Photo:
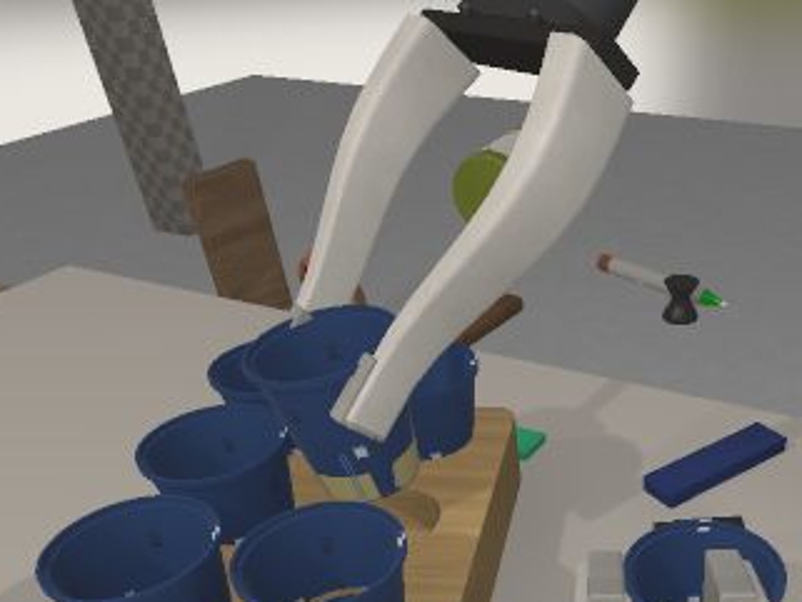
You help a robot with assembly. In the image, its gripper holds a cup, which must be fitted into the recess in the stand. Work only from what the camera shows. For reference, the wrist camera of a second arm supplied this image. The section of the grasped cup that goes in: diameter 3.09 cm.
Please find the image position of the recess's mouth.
(390, 517)
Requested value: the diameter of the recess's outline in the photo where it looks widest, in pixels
102
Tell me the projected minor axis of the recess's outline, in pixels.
58
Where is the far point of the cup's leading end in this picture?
(367, 448)
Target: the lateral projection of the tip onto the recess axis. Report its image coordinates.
(382, 480)
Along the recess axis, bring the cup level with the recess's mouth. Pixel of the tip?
(381, 510)
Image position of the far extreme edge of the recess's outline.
(384, 490)
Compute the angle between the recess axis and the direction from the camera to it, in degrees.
54
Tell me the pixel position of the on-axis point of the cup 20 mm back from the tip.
(352, 421)
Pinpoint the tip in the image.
(372, 473)
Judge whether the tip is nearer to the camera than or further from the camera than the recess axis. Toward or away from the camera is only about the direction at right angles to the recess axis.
Further
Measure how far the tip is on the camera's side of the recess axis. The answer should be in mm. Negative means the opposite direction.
-4.9
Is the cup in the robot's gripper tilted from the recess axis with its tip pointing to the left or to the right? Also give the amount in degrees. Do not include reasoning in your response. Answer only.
7 degrees right
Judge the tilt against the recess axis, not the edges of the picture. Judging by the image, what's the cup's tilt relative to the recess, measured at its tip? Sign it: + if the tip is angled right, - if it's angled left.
7°
